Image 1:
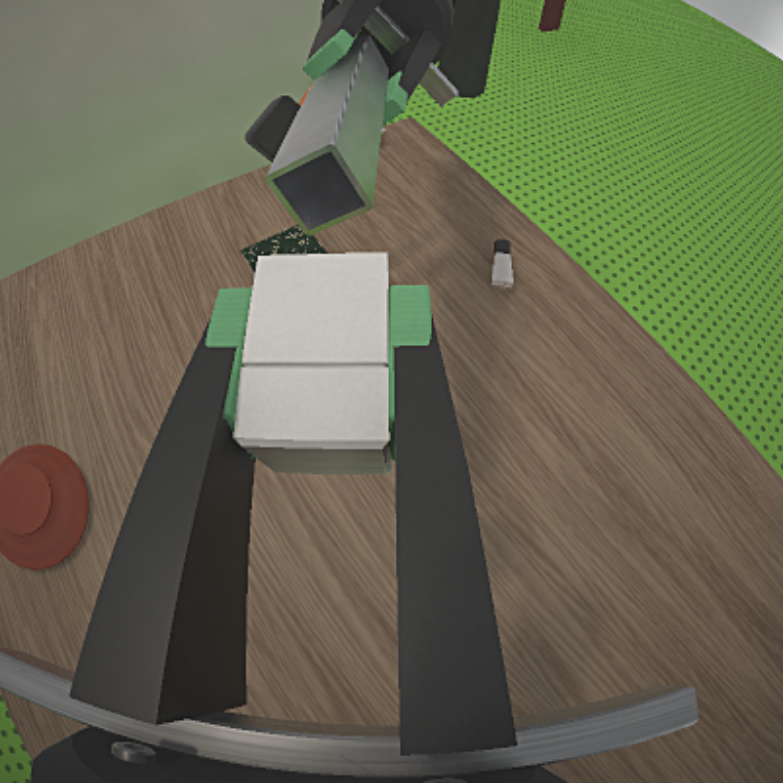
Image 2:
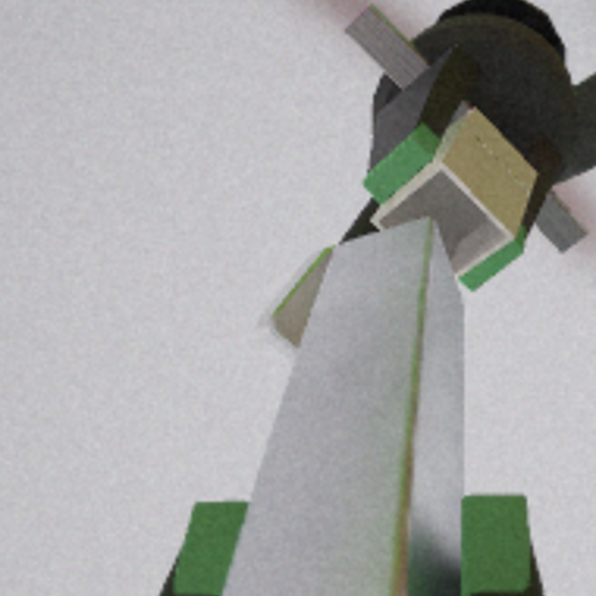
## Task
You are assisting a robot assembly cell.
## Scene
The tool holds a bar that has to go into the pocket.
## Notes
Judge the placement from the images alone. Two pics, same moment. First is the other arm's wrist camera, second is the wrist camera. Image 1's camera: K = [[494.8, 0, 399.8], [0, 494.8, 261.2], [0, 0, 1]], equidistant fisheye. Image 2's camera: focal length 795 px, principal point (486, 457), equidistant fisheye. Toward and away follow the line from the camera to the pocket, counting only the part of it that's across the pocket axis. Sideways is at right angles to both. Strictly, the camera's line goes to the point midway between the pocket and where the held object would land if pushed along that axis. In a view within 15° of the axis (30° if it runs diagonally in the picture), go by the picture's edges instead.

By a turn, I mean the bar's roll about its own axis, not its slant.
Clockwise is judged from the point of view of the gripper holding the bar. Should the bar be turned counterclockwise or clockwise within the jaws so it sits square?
Clockwise
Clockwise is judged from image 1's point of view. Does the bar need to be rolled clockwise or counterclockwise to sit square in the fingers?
Counterclockwise
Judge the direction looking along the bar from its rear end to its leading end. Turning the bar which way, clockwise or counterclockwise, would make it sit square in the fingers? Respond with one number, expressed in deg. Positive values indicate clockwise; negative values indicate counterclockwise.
15
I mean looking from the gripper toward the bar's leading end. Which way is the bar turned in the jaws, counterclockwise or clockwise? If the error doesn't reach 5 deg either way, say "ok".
Counterclockwise
